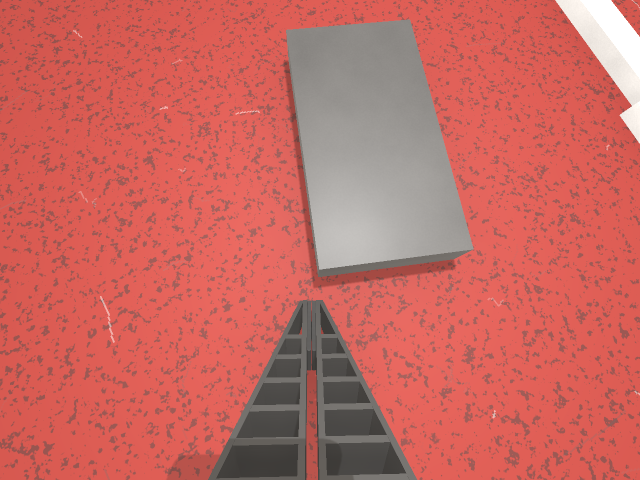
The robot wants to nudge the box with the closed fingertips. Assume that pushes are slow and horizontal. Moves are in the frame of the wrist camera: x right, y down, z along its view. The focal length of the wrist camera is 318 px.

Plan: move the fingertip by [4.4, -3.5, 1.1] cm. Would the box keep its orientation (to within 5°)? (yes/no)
no

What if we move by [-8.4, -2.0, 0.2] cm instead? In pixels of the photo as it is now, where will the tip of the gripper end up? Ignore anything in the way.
[138, 269]
